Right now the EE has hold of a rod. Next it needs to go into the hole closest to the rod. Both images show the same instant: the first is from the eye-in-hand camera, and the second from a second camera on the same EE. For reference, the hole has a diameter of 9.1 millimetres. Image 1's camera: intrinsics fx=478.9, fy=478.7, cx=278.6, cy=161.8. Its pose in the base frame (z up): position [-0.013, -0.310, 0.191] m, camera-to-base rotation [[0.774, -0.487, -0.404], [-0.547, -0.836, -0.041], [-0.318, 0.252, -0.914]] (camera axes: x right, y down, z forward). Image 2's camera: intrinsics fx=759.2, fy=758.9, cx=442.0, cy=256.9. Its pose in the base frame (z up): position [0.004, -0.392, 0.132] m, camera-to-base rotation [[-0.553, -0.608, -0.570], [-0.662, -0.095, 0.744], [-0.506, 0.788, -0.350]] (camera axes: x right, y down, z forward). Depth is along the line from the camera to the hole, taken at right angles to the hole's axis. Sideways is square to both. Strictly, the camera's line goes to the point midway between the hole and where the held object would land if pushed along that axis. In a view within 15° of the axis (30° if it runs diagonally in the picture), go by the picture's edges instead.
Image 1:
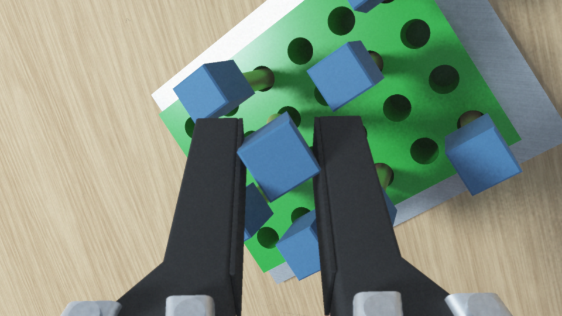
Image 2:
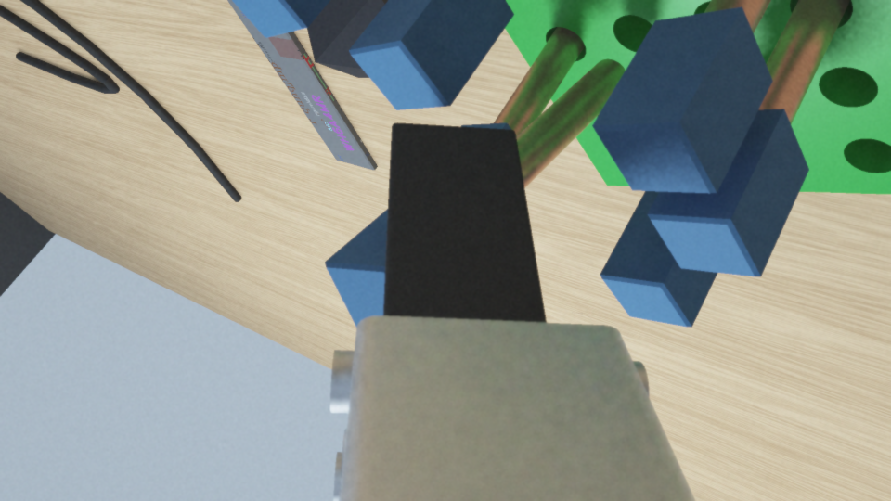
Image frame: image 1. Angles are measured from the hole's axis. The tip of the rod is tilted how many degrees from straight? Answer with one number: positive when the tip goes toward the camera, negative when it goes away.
-19°
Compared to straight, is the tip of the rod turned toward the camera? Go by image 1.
No
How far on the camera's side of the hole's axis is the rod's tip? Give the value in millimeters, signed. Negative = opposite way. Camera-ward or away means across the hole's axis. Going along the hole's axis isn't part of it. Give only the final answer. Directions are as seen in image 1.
-0.8
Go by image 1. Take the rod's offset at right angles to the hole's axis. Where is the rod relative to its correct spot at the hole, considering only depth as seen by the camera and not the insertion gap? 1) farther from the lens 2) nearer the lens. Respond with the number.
1
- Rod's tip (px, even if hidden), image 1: (276, 123)
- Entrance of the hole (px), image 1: (288, 118)
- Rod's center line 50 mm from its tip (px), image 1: (278, 146)
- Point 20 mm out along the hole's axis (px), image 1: (269, 129)
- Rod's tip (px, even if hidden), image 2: (612, 75)
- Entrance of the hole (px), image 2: (635, 34)
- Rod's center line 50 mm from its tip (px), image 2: (460, 219)
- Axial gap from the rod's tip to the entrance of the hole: 10.0 mm
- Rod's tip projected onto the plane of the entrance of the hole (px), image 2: (634, 37)
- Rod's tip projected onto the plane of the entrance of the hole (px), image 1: (285, 118)
